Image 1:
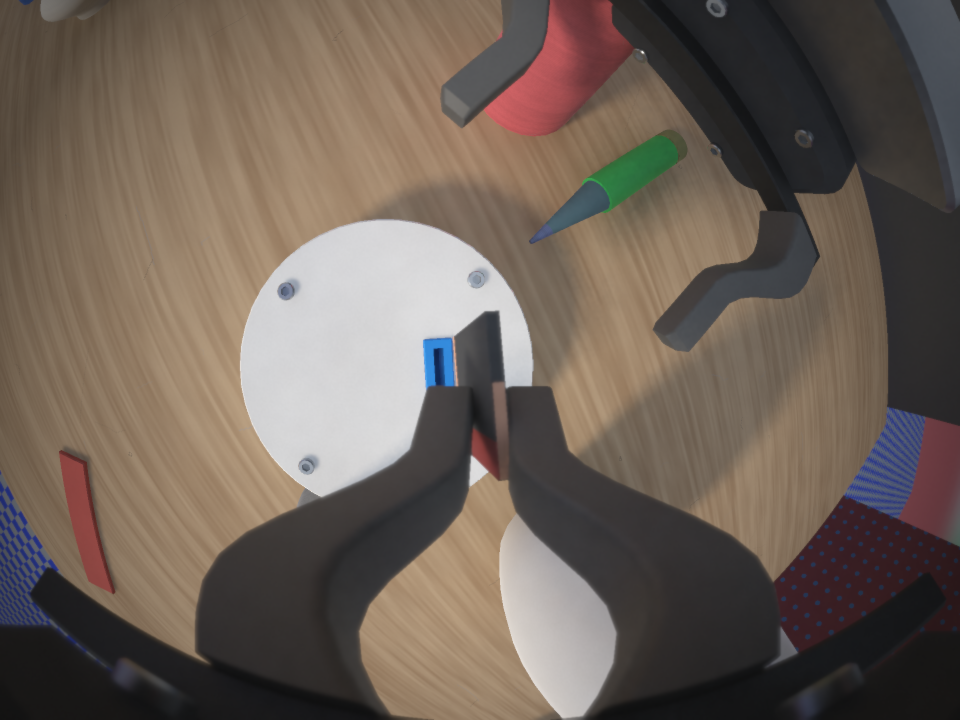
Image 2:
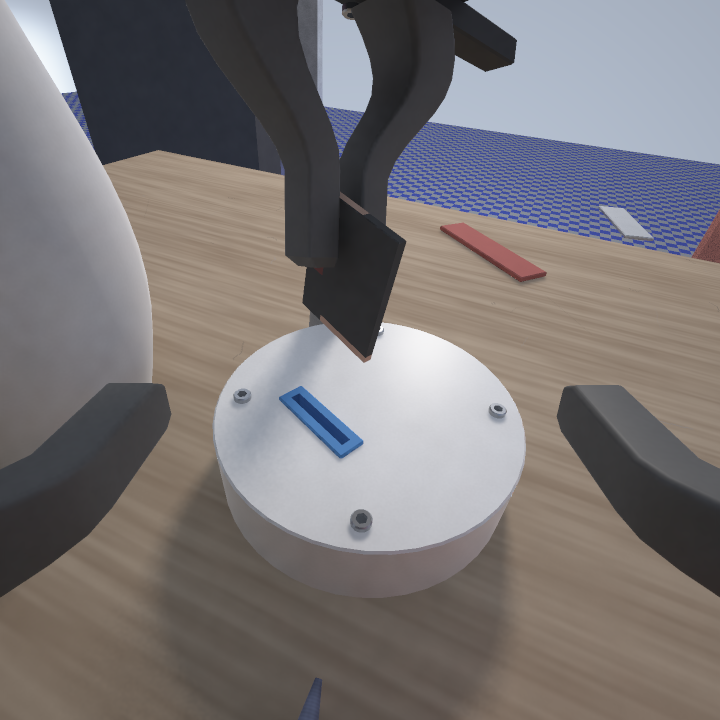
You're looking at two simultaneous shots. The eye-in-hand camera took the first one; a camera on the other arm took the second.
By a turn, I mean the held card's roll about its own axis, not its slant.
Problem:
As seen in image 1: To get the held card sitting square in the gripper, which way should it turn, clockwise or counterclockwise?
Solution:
clockwise
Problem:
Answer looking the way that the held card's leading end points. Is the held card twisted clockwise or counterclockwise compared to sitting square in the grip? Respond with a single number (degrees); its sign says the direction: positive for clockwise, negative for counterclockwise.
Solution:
-5
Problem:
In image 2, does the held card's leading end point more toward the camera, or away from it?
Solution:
away
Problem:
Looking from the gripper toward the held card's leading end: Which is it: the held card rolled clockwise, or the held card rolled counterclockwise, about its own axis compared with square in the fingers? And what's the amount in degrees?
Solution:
5 deg counterclockwise
